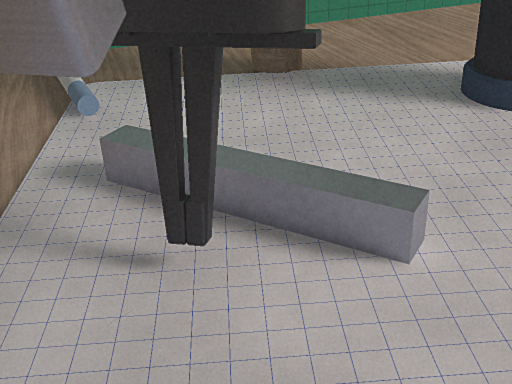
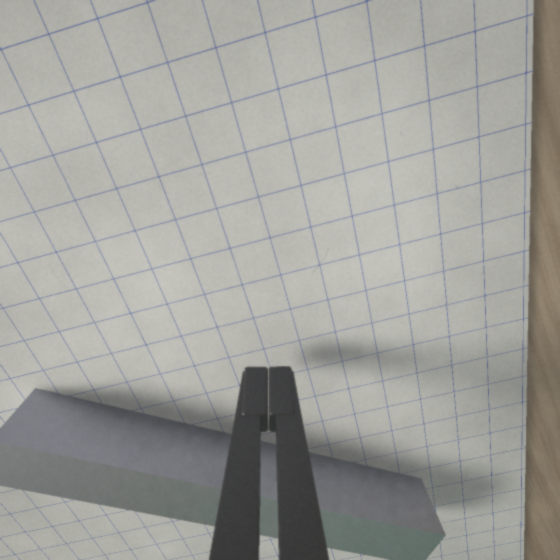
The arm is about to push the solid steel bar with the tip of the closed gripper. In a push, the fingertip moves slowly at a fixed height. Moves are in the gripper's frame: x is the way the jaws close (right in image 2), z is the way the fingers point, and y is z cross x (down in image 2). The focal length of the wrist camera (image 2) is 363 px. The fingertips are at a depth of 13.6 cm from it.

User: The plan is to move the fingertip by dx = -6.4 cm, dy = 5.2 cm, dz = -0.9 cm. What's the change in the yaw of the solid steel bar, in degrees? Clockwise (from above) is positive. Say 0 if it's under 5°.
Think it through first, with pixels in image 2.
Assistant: The push goes from [268, 375] to [117, 478].
In image 2, it goes mostly left.
The center of mass is at [236, 480].
The push's line passes above the center of mass.
Pushing left, above the center of mass, turns it counterclockwise.
Answer: -18
